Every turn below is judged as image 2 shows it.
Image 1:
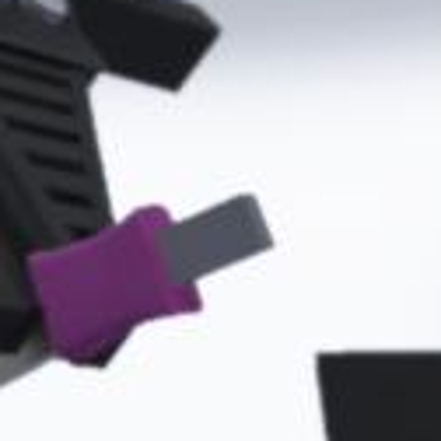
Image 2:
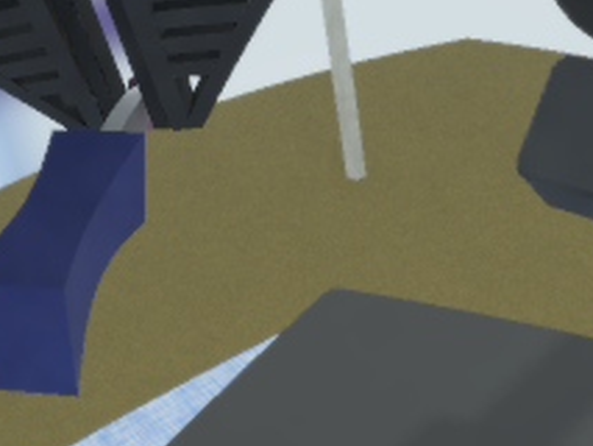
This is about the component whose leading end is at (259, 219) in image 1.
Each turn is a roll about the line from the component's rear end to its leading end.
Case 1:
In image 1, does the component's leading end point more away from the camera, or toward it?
Toward

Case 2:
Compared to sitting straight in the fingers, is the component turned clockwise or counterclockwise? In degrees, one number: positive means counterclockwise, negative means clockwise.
-11
